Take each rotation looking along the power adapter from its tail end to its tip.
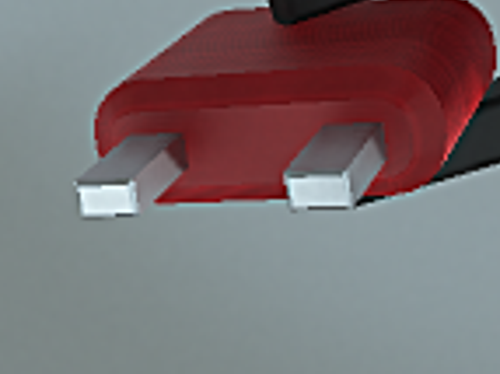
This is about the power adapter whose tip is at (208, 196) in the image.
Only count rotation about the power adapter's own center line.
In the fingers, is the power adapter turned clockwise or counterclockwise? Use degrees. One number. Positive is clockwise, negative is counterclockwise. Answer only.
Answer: -9

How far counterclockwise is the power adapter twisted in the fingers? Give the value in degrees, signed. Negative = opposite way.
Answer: 9
